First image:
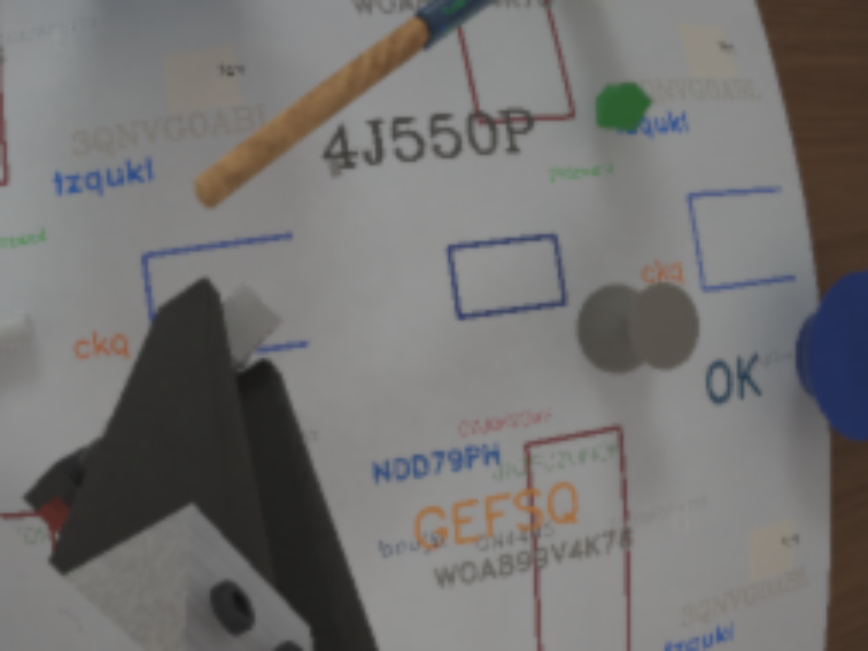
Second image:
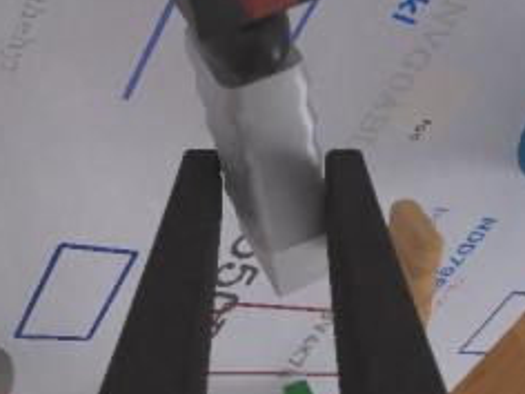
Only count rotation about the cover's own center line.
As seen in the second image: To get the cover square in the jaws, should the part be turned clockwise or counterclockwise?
clockwise
